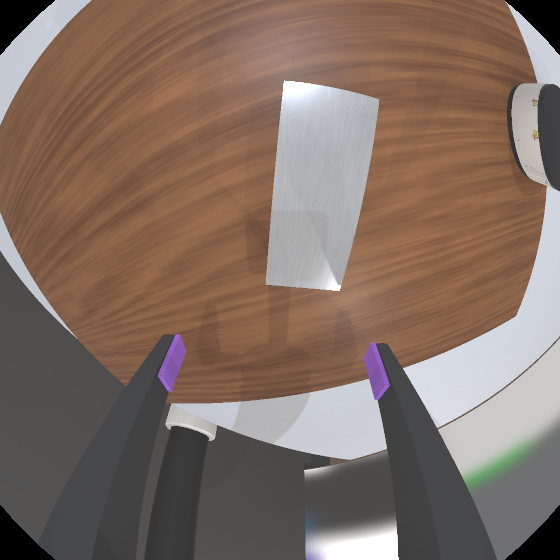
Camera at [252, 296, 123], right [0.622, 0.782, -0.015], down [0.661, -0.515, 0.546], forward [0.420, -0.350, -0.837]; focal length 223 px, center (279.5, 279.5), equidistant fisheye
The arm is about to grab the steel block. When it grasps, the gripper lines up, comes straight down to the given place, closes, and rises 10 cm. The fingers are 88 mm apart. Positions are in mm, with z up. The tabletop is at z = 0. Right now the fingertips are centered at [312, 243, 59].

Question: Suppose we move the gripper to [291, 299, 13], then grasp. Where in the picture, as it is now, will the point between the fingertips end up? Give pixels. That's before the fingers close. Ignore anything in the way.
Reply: [336, 209]

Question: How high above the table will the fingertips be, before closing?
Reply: 13 mm

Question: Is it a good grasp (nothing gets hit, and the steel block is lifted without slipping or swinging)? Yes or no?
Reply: Yes

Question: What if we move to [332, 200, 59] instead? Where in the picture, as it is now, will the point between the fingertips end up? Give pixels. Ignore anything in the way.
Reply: [239, 391]

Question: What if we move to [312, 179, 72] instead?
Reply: [189, 404]

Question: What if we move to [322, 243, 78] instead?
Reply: [287, 395]

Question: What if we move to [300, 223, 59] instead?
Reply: [226, 352]
